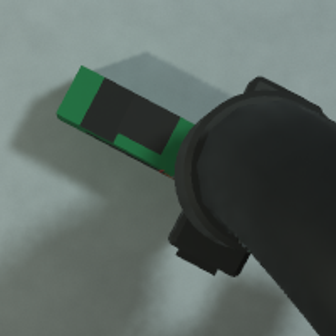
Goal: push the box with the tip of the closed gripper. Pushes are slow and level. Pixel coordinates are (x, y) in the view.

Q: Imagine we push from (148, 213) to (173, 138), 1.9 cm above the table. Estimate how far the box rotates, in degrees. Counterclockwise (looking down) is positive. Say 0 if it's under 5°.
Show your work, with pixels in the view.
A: In the view, it goes mostly up.
The center of mass is at (133, 126).
The push's line passes right of the center of mass.
Pushing up, right of the center of mass, turns it counterclockwise.
Answer: 37
